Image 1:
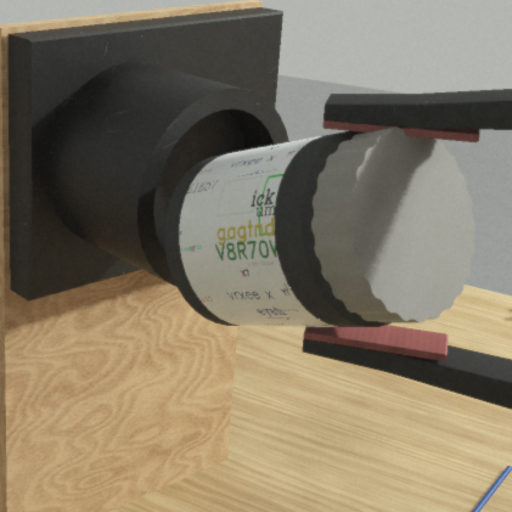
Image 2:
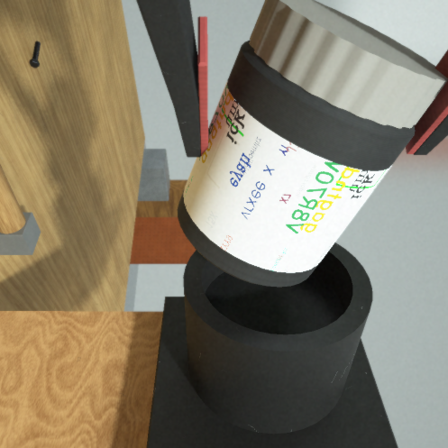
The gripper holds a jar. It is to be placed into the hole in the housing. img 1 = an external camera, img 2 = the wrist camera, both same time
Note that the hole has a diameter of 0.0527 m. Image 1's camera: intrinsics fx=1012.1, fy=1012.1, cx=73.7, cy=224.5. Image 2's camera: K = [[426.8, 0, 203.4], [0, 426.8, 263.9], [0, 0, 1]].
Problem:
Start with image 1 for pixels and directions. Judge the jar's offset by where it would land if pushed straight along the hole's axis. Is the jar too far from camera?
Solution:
No
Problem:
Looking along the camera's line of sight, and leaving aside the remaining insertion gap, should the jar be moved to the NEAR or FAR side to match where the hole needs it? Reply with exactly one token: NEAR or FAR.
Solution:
FAR
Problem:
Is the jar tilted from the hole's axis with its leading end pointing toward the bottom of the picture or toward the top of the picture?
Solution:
Down
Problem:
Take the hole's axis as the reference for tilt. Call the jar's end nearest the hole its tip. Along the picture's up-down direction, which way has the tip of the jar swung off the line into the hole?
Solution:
Downward
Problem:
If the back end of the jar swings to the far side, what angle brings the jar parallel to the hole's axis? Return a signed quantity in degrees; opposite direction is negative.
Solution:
+9
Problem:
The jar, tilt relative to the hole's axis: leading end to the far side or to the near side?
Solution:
Far side
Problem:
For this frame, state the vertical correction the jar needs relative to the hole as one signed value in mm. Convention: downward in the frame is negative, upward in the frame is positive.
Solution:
+13.1 mm
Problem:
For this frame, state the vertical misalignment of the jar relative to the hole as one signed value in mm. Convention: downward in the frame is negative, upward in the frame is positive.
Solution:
-13.1 mm
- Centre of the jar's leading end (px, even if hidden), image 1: x=225, y=240
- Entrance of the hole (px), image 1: x=218, y=191
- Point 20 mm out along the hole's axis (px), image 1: x=264, y=209
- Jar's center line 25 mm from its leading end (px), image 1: x=286, y=235
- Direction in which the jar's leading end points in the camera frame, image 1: [-0.57, 0.07, 0.82]
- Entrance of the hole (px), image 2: x=275, y=277
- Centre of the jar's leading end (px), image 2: x=245, y=235
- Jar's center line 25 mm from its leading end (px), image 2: x=278, y=176
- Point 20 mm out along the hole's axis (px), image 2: x=281, y=231
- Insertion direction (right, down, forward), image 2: [0.01, 0.77, 0.64]
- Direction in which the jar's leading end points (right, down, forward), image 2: [-0.35, 0.70, 0.62]
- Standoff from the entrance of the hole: 12.5 mm
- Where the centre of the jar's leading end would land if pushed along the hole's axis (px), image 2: x=244, y=263
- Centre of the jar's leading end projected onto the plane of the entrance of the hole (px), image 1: x=197, y=228
